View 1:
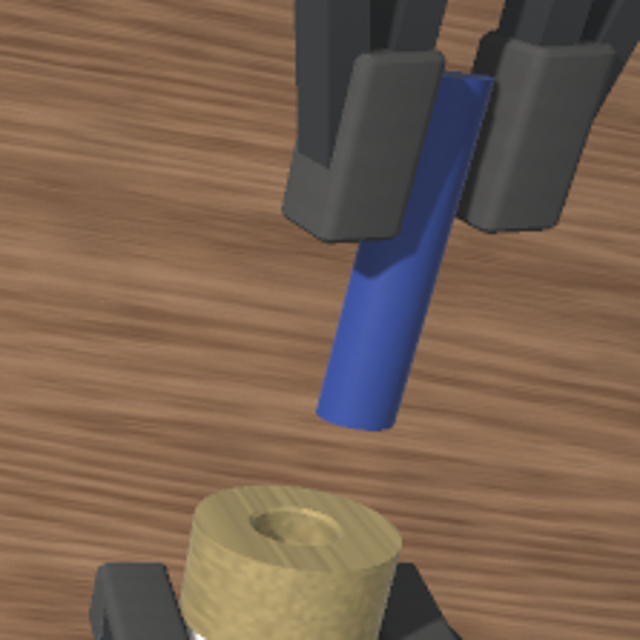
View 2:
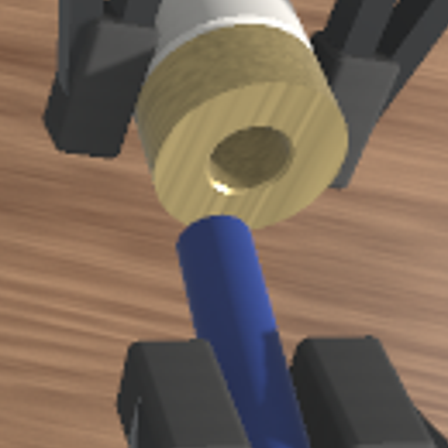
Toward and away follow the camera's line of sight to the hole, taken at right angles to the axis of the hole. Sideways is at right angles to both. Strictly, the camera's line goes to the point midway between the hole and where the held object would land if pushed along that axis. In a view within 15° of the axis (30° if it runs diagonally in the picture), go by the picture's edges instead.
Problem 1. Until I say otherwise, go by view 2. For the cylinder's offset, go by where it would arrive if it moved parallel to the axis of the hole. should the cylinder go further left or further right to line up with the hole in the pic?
further right
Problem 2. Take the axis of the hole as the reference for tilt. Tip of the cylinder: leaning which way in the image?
Right
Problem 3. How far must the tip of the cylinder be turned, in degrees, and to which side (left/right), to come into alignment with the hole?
3 degrees, left
